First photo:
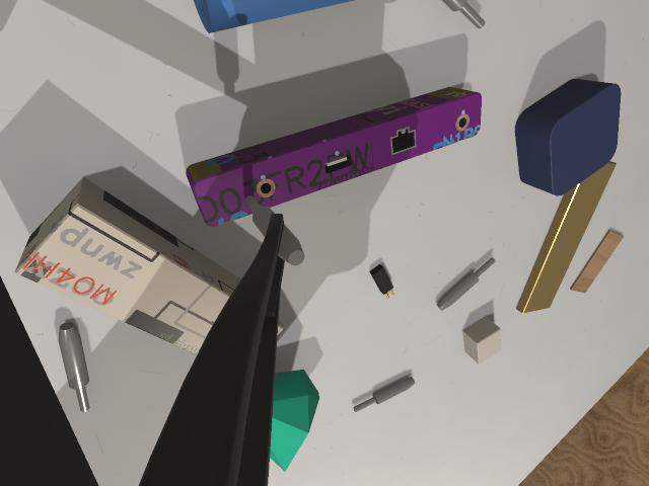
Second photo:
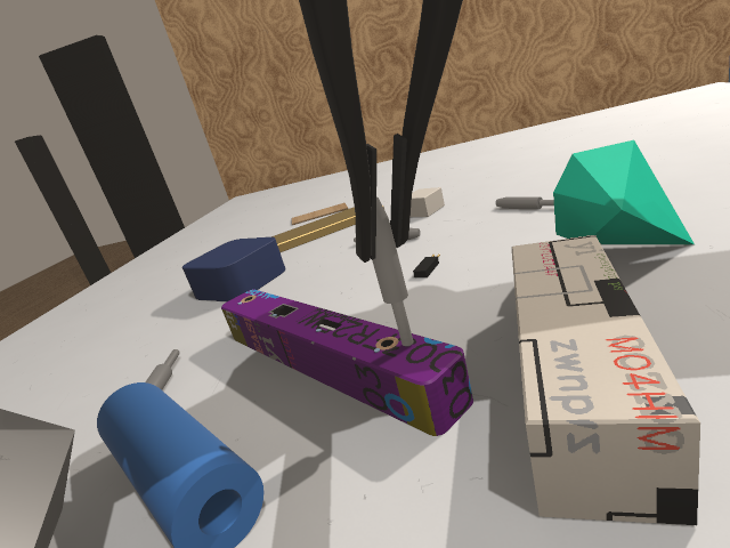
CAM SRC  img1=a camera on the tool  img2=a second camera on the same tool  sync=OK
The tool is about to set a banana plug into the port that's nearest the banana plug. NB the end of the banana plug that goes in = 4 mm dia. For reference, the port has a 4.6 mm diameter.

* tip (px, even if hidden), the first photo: x=249, y=199
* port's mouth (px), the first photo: x=265, y=188
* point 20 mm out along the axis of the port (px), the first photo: x=281, y=206
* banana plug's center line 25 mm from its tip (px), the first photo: x=269, y=224
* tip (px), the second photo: x=408, y=344
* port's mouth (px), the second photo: x=387, y=343
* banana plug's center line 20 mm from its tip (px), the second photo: x=394, y=292
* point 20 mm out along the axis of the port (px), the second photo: x=373, y=292
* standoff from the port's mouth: 0.2 mm
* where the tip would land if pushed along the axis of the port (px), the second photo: x=408, y=344
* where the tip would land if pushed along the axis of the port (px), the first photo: x=249, y=199
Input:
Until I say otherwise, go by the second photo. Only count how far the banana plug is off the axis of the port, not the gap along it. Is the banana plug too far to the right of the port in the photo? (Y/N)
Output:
Y
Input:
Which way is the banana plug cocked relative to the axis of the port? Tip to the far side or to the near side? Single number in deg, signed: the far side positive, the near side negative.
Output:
-1
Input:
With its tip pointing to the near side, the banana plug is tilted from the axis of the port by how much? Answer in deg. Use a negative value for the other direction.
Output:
1
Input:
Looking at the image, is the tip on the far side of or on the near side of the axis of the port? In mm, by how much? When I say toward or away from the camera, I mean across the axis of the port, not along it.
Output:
4.5 mm to the near side
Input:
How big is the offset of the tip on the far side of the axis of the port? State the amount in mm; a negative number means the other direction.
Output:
-4.5
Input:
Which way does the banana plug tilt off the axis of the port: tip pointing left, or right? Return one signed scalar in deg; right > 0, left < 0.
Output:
1
